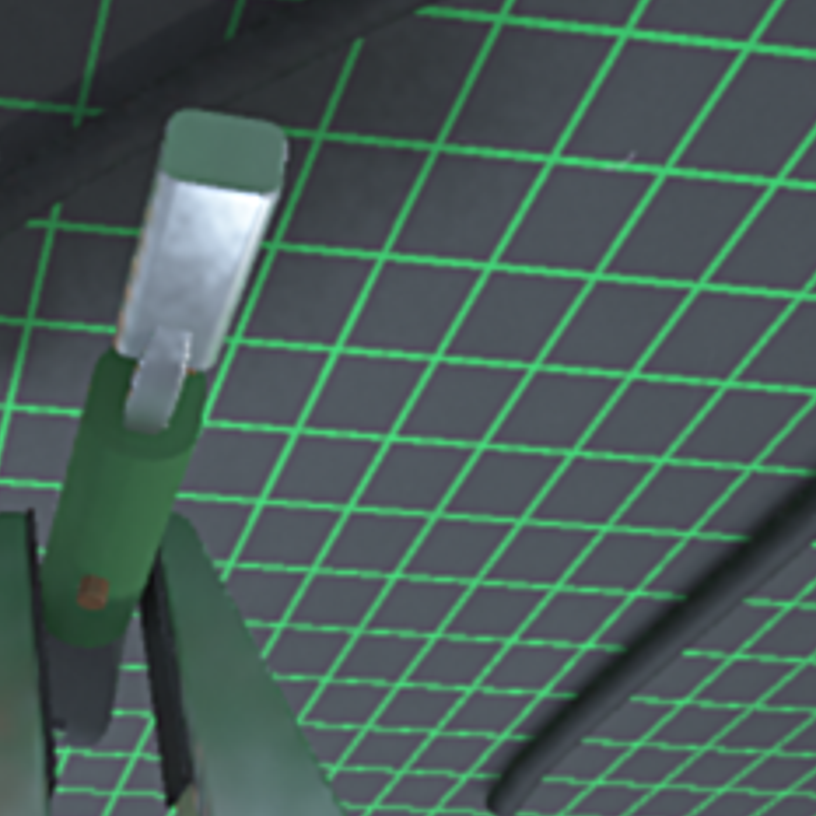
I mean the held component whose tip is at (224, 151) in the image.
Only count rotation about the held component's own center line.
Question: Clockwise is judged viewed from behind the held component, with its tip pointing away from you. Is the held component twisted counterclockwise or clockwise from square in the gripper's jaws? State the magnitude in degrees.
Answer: 15° counterclockwise
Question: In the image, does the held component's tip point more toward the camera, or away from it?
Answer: toward
